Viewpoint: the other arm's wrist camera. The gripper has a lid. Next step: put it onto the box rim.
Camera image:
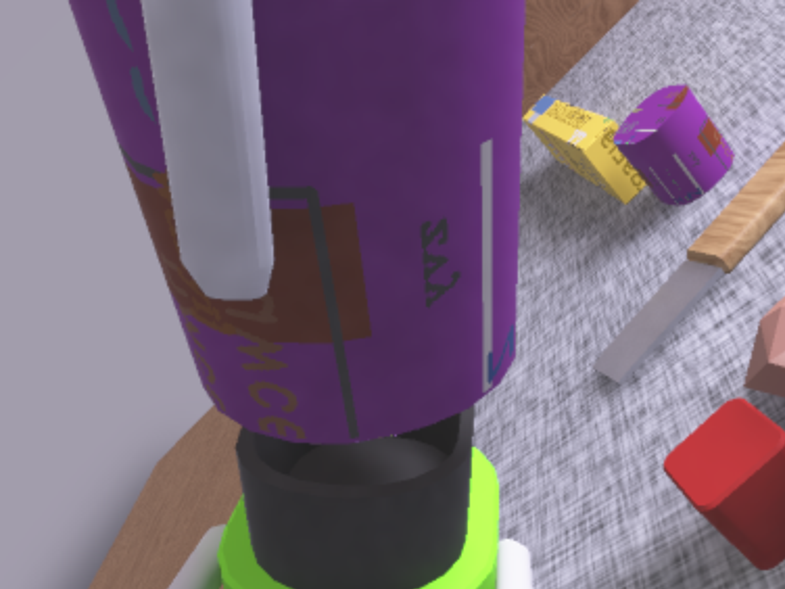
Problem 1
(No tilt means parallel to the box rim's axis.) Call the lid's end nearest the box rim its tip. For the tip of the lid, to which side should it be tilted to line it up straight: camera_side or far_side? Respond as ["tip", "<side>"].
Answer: ["tip", "camera_side"]
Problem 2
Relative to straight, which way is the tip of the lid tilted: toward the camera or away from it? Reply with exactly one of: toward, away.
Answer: away
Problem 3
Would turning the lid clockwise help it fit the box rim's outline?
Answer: Yes.
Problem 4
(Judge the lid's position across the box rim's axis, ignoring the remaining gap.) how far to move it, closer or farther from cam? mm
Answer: farther, 3 mm
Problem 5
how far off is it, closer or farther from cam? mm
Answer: closer, 3 mm
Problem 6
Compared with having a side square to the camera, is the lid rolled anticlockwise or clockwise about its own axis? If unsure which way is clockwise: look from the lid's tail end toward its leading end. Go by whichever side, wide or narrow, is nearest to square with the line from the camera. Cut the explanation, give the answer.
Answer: anticlockwise
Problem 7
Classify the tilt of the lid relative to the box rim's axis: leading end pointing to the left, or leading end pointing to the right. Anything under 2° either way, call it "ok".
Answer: right
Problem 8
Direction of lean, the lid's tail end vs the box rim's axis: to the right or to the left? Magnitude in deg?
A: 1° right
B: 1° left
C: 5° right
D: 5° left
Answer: D
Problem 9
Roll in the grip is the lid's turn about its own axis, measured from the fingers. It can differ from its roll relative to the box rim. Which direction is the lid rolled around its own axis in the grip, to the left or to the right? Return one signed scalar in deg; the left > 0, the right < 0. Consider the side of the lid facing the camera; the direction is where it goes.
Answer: -26
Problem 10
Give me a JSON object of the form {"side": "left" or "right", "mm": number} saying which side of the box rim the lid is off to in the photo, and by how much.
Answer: {"side": "left", "mm": 2}
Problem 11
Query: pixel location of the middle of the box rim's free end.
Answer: (365, 410)
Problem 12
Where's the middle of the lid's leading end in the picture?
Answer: (343, 316)
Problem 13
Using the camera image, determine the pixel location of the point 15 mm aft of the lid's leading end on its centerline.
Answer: (317, 156)
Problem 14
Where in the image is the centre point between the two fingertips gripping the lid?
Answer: (317, 212)
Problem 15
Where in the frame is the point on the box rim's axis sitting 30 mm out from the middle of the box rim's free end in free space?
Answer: (350, 100)
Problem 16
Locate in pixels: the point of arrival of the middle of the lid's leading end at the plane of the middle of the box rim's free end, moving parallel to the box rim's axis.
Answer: (350, 424)
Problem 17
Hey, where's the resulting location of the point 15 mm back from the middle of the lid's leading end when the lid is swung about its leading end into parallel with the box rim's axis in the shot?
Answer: (333, 146)
